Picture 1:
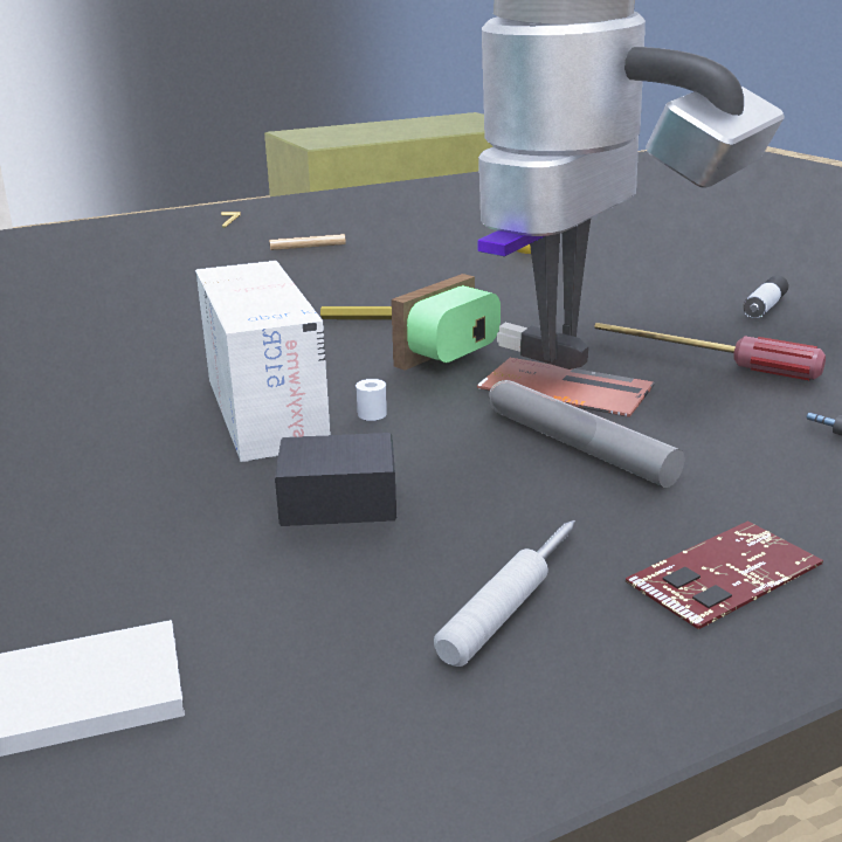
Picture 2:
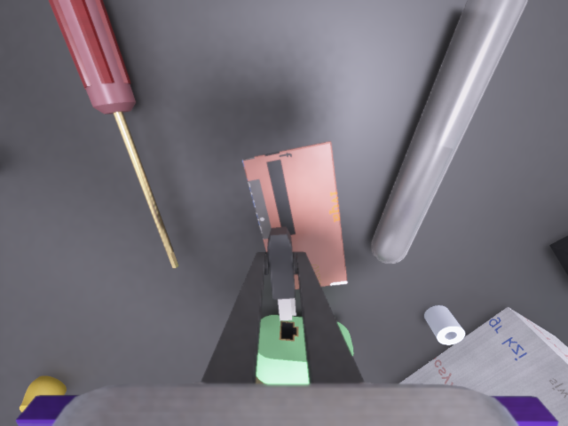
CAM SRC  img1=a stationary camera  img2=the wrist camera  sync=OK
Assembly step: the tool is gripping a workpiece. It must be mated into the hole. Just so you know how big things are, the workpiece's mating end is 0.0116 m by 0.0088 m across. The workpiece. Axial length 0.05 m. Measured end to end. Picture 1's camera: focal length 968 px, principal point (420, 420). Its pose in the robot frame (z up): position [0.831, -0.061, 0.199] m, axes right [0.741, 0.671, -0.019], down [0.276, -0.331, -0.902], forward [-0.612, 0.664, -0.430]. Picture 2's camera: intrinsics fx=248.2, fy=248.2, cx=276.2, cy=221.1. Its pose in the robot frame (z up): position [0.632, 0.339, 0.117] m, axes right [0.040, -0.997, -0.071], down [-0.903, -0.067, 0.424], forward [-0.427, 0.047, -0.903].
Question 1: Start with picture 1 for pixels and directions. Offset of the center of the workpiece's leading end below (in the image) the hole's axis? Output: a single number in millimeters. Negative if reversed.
-0.9

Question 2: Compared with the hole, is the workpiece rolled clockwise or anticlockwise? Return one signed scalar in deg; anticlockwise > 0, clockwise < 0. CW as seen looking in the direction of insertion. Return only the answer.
3

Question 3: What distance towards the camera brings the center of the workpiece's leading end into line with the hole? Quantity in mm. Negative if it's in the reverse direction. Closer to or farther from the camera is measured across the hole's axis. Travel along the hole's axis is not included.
1.3

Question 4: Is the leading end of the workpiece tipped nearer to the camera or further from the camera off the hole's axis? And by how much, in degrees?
Nearer, 8°

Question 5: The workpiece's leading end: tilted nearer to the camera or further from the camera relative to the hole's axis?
Nearer

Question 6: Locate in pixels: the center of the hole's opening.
(480, 329)

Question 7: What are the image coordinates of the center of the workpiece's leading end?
(501, 333)

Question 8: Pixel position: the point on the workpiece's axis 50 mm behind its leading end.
(584, 356)

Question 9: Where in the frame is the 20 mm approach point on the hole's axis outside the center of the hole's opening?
(508, 337)

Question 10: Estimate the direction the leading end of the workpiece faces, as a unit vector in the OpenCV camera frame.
[-0.82, -0.28, 0.50]

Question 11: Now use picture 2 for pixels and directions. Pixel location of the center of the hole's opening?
(287, 330)

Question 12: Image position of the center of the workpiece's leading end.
(285, 312)

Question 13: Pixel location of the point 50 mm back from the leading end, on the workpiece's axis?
(278, 231)

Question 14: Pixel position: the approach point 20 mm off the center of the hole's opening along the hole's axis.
(289, 304)

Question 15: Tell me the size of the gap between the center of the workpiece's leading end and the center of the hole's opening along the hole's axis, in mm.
13.9 mm

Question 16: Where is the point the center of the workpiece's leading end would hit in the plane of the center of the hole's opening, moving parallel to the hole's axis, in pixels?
(284, 330)

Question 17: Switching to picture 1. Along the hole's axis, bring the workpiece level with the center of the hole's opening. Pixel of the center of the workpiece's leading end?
(481, 328)

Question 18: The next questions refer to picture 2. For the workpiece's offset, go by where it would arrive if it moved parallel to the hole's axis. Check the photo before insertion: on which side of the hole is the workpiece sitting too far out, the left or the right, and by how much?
The left, 1.6 mm

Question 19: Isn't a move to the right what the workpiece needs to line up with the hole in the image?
Yes

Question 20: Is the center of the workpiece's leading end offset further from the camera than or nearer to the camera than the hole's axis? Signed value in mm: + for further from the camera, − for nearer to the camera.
-0.3

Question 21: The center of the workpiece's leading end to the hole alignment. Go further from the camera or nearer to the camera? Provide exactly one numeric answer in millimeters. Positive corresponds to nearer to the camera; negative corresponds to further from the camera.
-0.3
